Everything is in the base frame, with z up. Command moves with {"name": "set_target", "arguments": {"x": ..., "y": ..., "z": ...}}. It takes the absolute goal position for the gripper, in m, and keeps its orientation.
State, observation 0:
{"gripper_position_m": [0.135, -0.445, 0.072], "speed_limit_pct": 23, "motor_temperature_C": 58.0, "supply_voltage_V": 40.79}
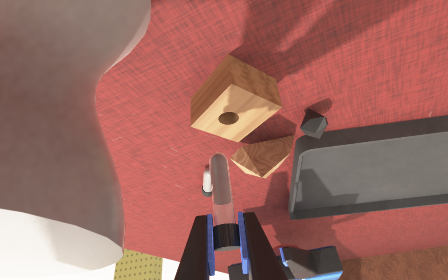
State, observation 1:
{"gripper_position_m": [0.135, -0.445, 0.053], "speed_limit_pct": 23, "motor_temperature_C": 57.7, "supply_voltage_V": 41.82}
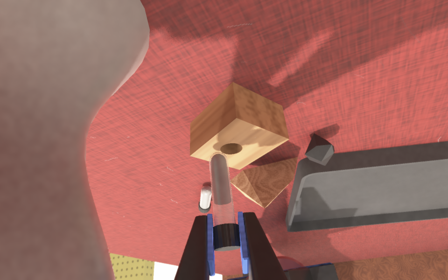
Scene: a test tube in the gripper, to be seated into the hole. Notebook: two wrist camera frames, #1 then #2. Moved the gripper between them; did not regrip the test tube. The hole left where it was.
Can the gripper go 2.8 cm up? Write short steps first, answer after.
Now at [0.135, -0.445, 0.053]
Move by [0.000, 0.000, 0.028]
x: 0.135 + 0.000 = 0.135
y: -0.445 + 0.000 = -0.445
z: 0.053 + 0.028 = 0.081
=> {"name": "set_target", "arguments": {"x": 0.135, "y": -0.445, "z": 0.081}}
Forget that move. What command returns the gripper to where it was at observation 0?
{"name": "set_target", "arguments": {"x": 0.135, "y": -0.445, "z": 0.072}}
